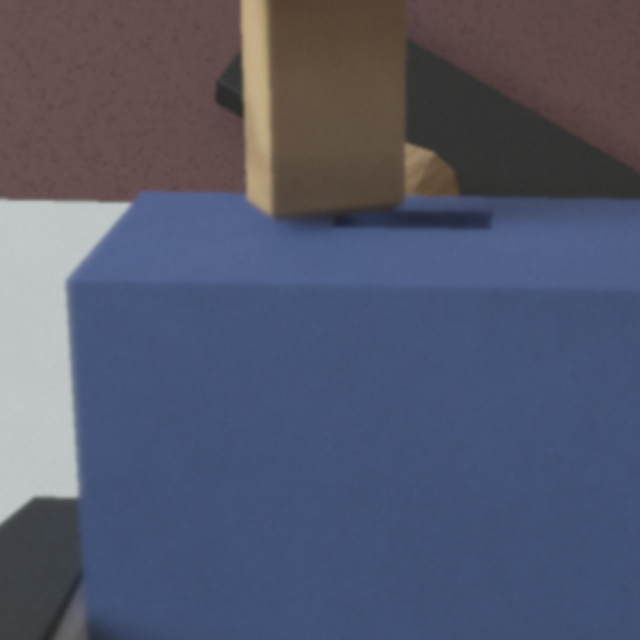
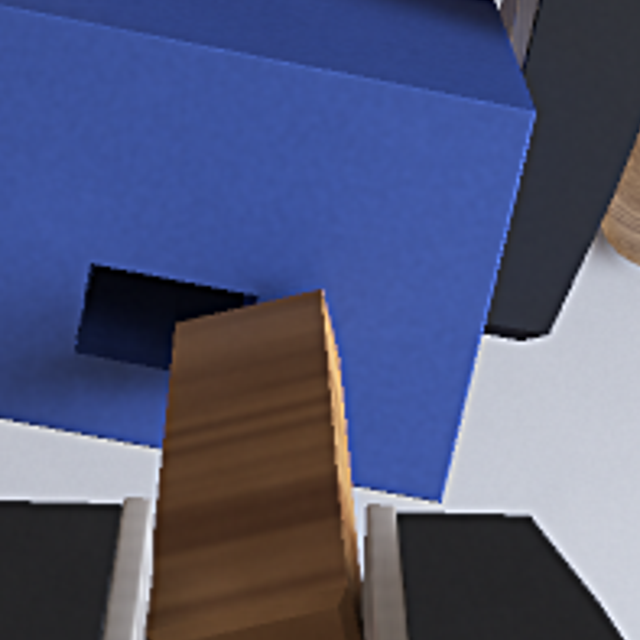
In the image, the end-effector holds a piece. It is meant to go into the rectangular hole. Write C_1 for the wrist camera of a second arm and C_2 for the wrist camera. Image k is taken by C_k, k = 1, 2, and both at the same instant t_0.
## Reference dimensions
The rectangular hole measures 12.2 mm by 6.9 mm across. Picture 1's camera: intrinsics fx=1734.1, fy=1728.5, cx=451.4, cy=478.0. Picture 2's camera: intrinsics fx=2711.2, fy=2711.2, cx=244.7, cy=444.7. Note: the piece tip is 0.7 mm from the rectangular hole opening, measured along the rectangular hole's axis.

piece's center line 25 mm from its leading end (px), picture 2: [257, 446]
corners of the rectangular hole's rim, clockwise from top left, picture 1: [336, 209], [492, 211], [494, 230], [331, 227]

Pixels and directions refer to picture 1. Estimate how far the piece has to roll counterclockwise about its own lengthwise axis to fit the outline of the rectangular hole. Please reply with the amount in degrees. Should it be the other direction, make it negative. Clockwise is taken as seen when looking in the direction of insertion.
-25

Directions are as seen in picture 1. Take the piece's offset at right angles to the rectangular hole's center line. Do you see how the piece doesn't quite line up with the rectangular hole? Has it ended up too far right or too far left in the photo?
It's ended up too far left.

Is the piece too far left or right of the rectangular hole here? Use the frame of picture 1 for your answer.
left
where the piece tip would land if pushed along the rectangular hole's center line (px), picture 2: [257, 335]
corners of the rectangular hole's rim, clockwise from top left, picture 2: [90, 263], [258, 295], [239, 384], [73, 352]
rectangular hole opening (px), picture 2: [165, 324]

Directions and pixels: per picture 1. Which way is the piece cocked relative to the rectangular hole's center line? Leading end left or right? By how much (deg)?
0°
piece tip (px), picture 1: [326, 210]

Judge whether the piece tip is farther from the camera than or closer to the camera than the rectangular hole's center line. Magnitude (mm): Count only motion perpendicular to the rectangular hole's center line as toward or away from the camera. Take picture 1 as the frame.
0 mm
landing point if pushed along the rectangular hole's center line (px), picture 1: [326, 219]
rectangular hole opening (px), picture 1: [413, 219]
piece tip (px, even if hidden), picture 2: [257, 338]

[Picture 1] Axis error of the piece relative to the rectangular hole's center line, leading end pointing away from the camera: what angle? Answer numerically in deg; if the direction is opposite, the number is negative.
2
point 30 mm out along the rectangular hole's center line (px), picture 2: [144, 473]
